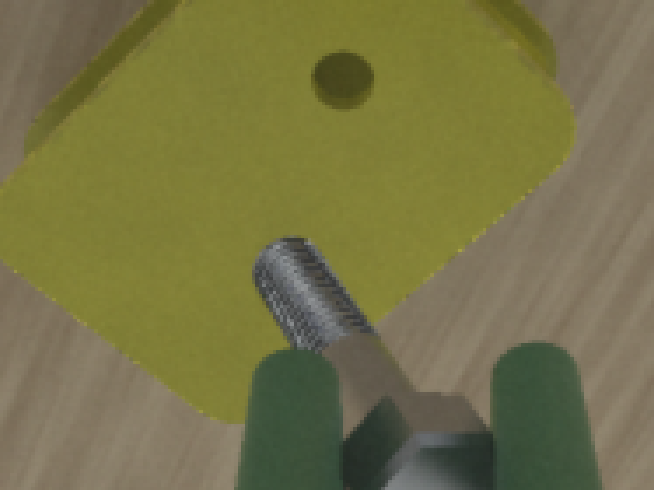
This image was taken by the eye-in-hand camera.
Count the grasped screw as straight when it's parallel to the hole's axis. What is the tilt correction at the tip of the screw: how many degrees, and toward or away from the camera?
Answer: 3° toward the camera
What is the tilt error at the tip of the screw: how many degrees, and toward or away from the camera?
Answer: 3° away from the camera
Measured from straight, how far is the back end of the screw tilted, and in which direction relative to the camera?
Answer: 3°, toward the camera
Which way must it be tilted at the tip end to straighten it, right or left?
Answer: right
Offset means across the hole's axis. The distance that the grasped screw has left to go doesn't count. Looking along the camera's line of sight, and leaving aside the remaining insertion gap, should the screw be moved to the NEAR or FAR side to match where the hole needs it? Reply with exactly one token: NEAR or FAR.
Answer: NEAR
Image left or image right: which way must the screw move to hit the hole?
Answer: Image right
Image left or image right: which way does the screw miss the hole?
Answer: Image left
